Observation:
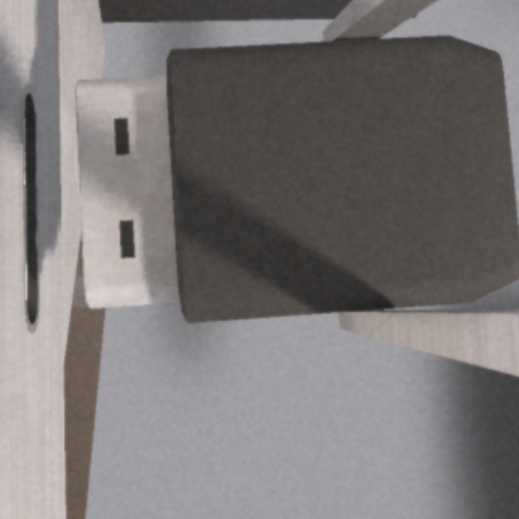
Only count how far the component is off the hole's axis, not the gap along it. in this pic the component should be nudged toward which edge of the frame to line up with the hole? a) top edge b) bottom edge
b

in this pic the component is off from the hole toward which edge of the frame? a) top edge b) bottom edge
a

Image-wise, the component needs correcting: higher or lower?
Lower

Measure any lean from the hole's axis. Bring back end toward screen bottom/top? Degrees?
Toward screen bottom, 2°

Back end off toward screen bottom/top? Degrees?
Toward screen top, 2°

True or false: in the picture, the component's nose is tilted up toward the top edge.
False
